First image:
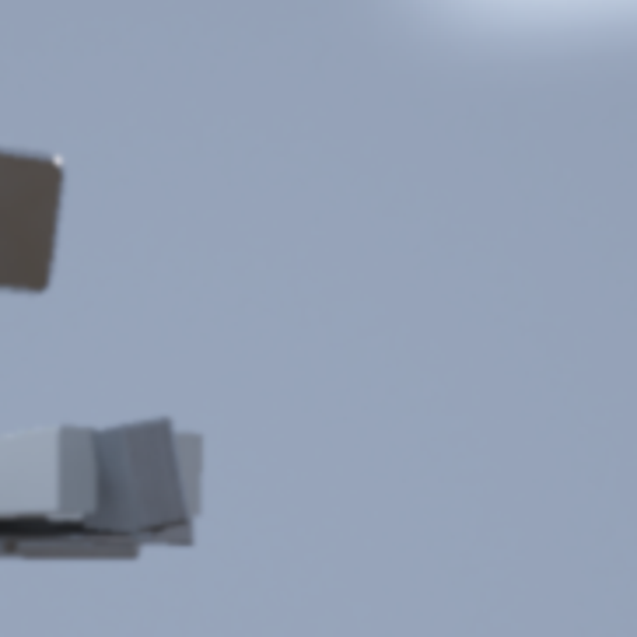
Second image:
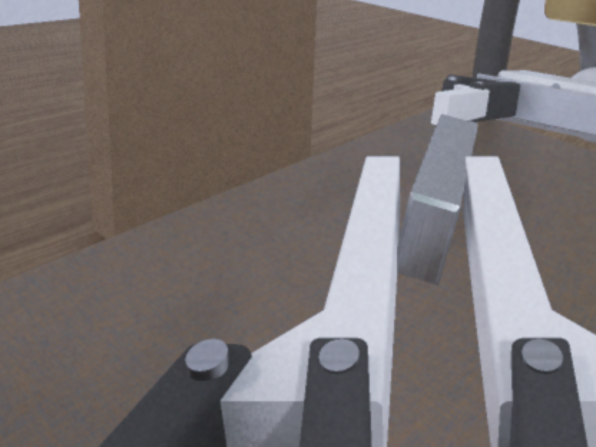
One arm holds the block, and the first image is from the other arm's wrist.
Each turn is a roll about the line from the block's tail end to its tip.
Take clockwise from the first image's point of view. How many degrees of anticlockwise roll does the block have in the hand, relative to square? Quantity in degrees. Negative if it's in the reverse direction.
13
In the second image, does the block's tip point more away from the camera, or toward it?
away
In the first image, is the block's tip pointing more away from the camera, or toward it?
toward
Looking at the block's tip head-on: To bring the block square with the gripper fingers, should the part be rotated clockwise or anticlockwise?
clockwise
